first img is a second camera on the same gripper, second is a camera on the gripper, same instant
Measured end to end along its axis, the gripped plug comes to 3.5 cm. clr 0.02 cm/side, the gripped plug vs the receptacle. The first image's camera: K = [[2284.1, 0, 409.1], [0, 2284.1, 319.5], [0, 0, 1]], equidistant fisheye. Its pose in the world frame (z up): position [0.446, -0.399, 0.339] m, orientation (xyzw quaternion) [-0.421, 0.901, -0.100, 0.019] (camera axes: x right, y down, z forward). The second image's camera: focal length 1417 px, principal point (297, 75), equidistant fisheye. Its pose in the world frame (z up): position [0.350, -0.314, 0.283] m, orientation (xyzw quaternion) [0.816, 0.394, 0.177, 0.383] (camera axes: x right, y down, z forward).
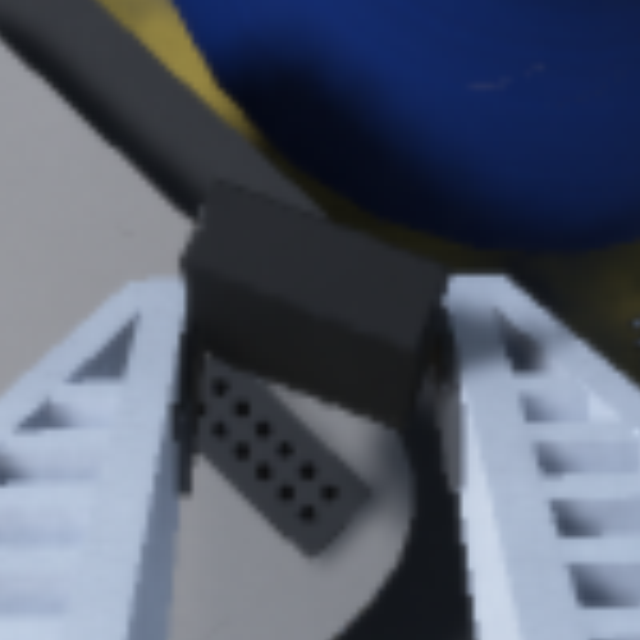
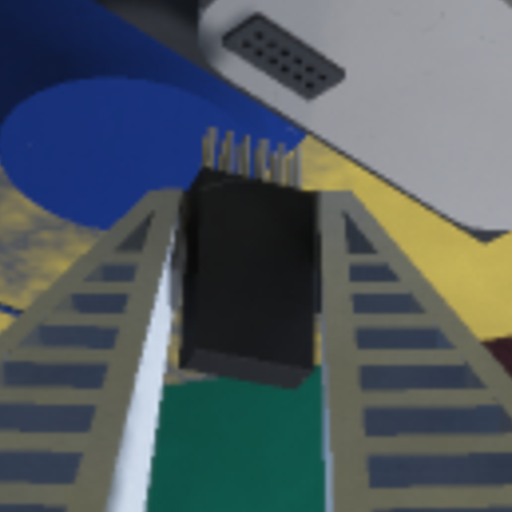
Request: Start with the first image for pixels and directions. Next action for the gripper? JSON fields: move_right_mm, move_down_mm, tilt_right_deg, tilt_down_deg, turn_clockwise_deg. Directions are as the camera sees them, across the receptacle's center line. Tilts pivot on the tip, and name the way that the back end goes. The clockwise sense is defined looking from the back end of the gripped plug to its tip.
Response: {"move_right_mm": -4.2, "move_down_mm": 4.1, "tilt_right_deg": 1, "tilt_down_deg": 2, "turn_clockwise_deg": 22}

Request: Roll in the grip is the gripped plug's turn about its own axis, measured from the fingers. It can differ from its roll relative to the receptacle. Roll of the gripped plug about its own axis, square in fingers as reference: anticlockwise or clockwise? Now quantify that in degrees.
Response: Clockwise, 23°
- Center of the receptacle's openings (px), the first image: (264, 450)
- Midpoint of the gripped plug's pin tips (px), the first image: (317, 378)
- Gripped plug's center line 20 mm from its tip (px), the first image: (316, 320)
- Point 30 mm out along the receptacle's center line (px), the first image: (259, 390)
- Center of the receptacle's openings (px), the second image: (284, 61)
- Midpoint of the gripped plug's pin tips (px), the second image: (251, 143)
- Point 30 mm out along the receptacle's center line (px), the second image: (279, 236)
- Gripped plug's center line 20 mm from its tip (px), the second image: (249, 266)
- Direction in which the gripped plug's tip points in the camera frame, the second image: [0.00, -0.79, 0.62]
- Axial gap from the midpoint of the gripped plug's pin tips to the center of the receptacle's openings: 12 mm
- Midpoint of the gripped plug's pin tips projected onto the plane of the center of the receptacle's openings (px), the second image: (254, 79)
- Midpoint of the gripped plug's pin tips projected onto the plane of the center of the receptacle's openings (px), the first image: (316, 402)
